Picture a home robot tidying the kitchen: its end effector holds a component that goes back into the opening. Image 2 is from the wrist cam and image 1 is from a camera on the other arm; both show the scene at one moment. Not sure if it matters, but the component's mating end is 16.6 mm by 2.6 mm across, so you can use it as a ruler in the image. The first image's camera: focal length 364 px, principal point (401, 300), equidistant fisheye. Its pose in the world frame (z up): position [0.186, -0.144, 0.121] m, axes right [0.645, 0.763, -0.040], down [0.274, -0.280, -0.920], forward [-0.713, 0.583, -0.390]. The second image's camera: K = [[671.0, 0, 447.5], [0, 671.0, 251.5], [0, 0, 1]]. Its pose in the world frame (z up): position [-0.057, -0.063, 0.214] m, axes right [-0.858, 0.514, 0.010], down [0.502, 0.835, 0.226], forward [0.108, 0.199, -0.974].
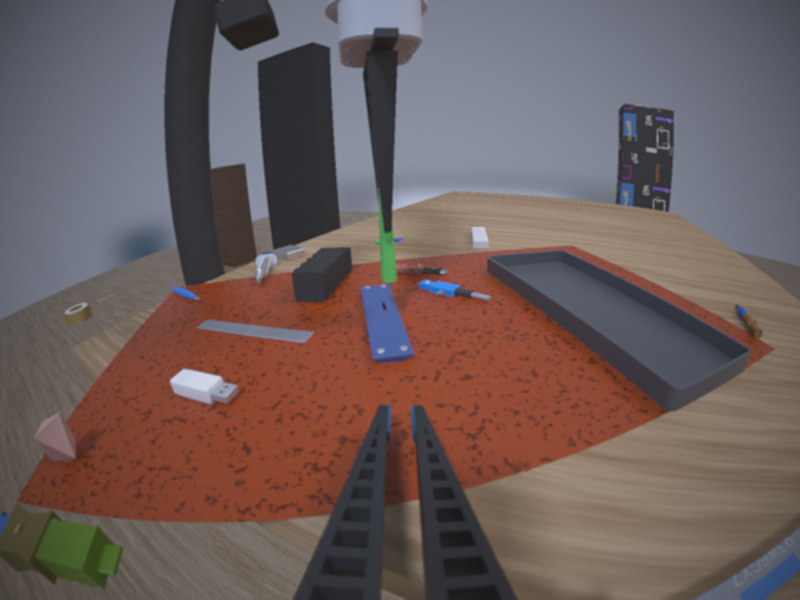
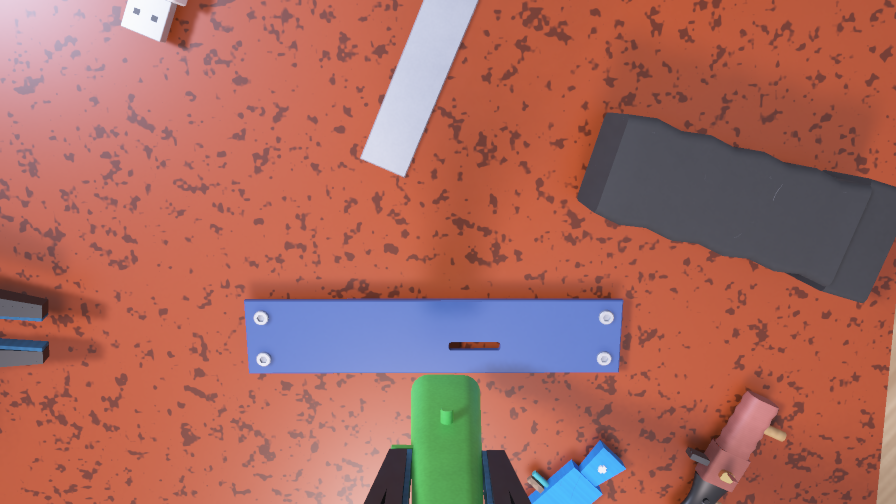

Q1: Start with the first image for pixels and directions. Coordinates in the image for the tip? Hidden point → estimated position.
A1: (389, 285)
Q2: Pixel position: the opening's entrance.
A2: (384, 306)
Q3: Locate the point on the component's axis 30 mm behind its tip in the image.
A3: (387, 246)
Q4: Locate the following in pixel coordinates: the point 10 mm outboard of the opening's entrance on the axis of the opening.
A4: (383, 294)
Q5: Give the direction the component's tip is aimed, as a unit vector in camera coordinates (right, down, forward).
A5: [0.04, 0.92, 0.39]
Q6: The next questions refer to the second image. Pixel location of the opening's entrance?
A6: (474, 346)
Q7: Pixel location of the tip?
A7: (445, 383)
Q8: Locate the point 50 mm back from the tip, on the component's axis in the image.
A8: (447, 474)
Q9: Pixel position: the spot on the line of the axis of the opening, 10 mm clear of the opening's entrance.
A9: (476, 357)
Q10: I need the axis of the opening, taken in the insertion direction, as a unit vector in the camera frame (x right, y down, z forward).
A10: [-0.01, -0.23, 0.97]
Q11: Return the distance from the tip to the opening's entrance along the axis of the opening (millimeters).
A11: 20 mm
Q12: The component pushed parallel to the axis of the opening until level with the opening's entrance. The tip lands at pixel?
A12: (445, 357)
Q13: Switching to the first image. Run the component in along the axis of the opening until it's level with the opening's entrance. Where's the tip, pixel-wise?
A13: (390, 310)
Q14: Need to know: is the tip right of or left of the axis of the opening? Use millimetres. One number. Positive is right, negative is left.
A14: +5
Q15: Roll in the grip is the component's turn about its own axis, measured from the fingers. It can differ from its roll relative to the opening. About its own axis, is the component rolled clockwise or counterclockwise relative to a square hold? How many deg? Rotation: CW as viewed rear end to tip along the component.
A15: 0°
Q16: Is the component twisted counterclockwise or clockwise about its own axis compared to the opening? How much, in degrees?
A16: Clockwise, 1°
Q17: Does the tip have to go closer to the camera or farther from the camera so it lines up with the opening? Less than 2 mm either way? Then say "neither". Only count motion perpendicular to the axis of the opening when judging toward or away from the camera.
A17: Farther
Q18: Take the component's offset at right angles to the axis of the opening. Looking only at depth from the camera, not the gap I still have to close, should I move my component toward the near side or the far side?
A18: Toward the far side.
